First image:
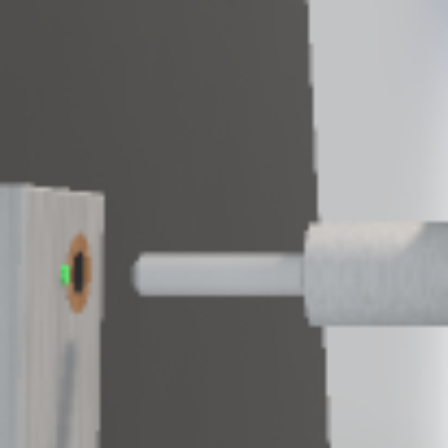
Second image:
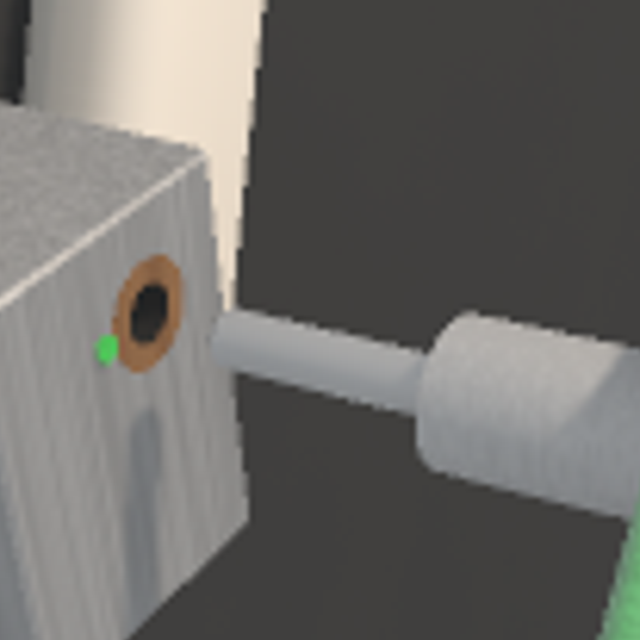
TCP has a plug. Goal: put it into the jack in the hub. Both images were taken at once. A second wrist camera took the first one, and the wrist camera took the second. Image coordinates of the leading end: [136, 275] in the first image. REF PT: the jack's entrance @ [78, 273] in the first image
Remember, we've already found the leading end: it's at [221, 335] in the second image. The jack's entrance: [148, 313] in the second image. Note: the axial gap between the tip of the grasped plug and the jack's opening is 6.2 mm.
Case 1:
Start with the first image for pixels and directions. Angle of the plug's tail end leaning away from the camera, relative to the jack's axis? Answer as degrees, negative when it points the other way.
-1

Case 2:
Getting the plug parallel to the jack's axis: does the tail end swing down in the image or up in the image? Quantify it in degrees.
2° down

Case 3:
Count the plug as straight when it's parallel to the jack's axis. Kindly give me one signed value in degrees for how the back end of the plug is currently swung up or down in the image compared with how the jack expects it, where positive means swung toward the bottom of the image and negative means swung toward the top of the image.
-2°
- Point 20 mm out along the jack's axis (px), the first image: [270, 279]
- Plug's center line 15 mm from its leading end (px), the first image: [282, 274]
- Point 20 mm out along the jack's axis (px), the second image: [402, 383]
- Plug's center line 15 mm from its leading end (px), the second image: [415, 383]
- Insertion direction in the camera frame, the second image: [-0.90, -0.17, 0.40]
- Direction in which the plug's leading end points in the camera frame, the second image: [-0.89, -0.14, 0.43]
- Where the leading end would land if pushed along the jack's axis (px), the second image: [147, 314]
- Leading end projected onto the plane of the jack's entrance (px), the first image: [78, 273]

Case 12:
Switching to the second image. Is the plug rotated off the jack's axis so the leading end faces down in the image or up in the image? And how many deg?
1° down
